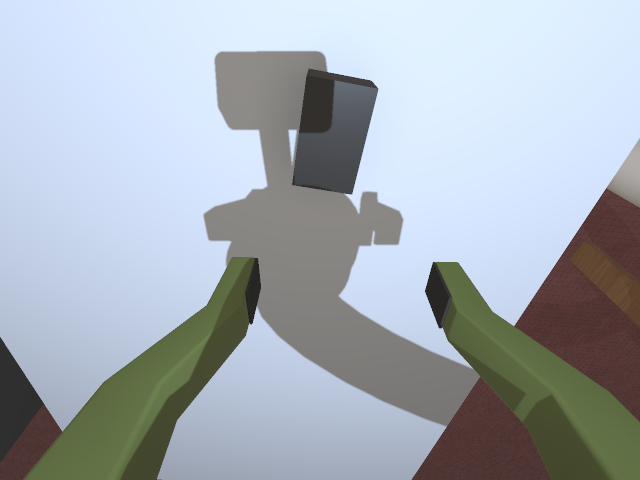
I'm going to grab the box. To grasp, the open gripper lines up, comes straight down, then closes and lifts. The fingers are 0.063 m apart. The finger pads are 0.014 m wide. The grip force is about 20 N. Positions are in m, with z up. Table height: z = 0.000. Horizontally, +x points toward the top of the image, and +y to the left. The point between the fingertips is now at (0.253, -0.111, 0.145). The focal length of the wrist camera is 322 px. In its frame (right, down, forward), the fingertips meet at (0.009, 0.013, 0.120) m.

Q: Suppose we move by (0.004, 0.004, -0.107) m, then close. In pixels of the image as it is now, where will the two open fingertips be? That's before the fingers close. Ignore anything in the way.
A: (279, 160) and (377, 162)

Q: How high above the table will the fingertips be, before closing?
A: 0.038 m

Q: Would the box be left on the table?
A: Yes.

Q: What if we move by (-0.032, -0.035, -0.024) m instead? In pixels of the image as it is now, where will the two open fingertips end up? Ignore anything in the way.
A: (346, 292) and (475, 295)

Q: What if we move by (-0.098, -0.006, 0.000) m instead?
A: (288, 412) and (405, 415)
